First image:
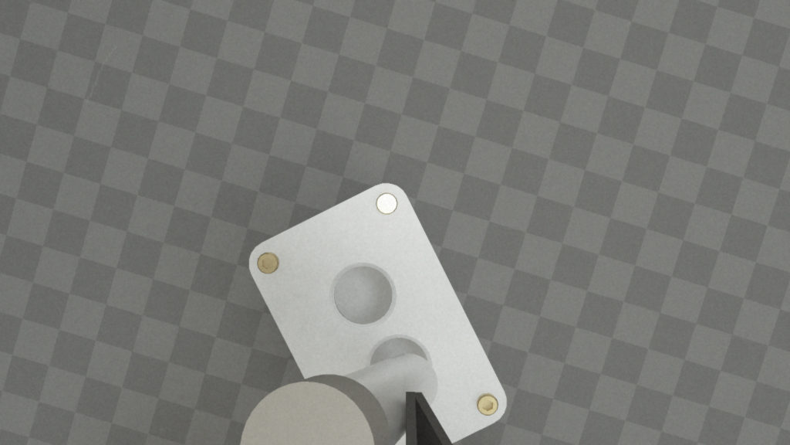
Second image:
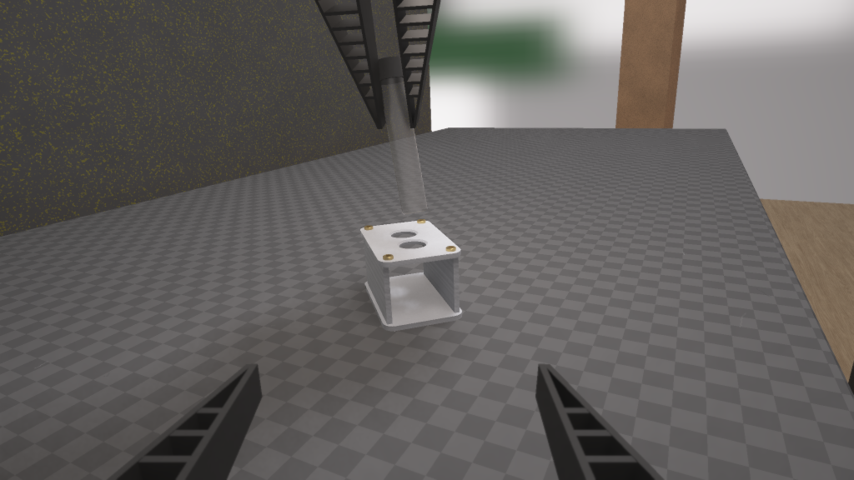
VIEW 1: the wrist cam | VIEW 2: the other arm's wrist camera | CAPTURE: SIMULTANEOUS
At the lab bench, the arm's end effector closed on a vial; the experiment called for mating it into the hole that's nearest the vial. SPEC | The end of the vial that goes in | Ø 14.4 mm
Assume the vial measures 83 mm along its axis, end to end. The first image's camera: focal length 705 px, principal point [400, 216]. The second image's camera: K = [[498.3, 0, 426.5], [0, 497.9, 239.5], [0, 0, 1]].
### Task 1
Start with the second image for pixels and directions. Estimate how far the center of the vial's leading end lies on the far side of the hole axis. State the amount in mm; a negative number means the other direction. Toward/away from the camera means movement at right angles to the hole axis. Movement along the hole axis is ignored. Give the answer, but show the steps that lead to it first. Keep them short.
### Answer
The second image: leading end at [415, 212], hole at [412, 243]
The first image: leading end at [408, 383], hole at [399, 367]
Let g be the gap along the axis, d the offset away from the second image's camera, and s the offset to the right in the second image
s ≈ 2.4 mm
In the second image it looks 17.5 mm out along the axis: 0.95 g + 0.31 d = 17.5
In the first image it looks 3.8 mm out along the axis: 0.25 g - 0.94 d - 0.22 s = 3.8
Solving: g = 18.3 mm, d = 0.3 mm
Final answer: 0.3
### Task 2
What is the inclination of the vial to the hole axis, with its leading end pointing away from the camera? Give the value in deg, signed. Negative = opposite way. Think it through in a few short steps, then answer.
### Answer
If it were straight, the vial would be seen about 75° from end-on
It's seen about 87° from end-on
Its back end leans 87 - 75 = 12° farther from the camera, so its leading end points closer to the camera
Final answer: -12
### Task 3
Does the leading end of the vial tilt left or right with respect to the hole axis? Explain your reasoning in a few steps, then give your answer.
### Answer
Leading end at [415, 212]
50 mm back along its center line: [399, 122]
If it were straight, that would be at [410, 120]
The difference has a component of 11.3 px left
At about 1.86 px/mm, that's 11.3 / 1.86 = 6.1 mm
Its back end leans asin(6.1 / 50) = 7° that way, so its leading end points right
Final answer: right
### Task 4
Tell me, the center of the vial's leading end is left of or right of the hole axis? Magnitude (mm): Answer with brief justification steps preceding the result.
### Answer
Leading end at [415, 212], hole at [412, 243]
Gap along the axis ≈ 18.3 mm
Pushed straight in, it lands at [416, 243]
Its miss has a component of 4.2 px right
Scale that way ≈ 1.76 px/mm
Offset = 4.2 / 1.76 = 2.4 mm
Final answer: 2.4 mm right
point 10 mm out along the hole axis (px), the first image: [399, 377]
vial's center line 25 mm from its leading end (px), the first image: [389, 396]
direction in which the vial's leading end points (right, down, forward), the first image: [0.16, 0.13, 0.98]
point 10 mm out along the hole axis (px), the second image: [411, 226]
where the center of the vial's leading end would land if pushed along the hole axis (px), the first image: [407, 364]
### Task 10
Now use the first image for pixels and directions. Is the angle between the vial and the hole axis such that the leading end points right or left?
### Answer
right
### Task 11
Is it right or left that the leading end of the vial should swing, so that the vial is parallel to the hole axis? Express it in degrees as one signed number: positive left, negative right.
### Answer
9
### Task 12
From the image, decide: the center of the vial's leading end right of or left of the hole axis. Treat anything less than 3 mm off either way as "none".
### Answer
none
